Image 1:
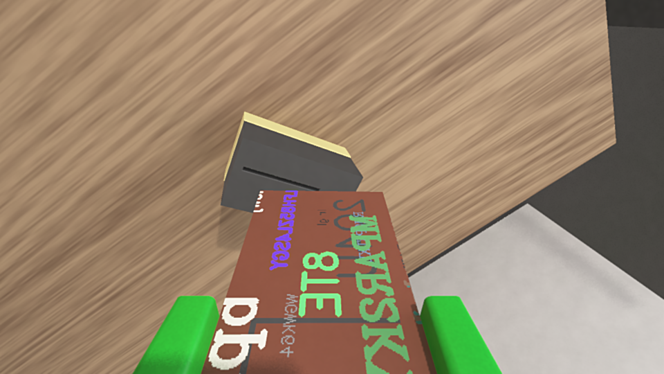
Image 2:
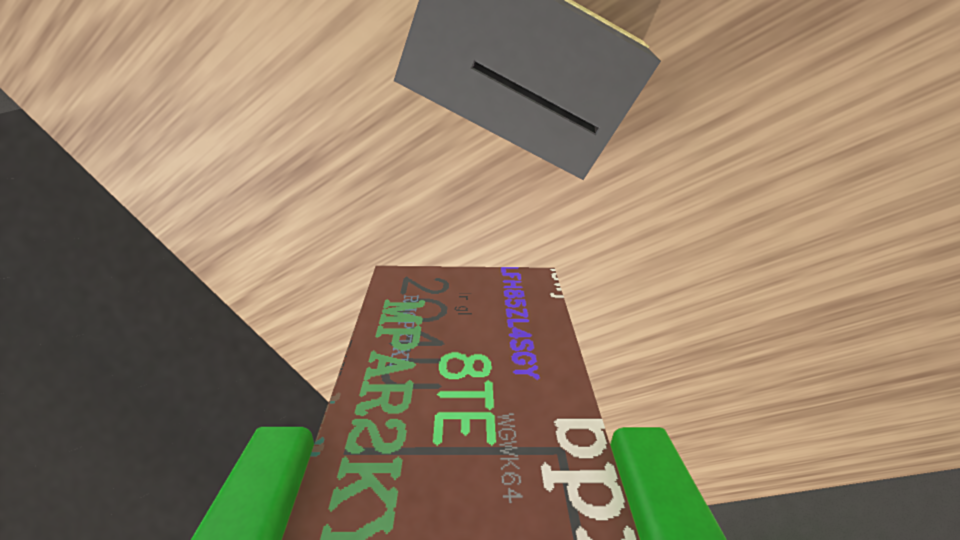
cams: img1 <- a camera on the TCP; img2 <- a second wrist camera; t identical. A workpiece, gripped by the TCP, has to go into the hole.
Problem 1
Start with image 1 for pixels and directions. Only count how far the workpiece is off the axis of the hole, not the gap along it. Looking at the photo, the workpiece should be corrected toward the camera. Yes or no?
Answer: No
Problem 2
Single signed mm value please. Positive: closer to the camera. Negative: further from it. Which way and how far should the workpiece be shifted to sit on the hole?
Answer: -30.1
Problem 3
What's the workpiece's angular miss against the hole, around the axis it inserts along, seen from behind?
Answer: 23 degrees counterclockwise
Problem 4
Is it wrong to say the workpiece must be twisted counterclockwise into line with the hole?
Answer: Yes
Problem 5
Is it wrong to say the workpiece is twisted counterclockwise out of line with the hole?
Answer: No
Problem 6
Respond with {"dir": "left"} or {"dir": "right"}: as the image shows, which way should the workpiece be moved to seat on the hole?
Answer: {"dir": "left"}
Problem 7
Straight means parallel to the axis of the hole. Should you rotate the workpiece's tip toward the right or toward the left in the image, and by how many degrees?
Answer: Toward the left, 11°
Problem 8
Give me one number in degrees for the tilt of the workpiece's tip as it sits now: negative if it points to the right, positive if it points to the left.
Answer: -11°
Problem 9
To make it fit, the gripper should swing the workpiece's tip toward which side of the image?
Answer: Left
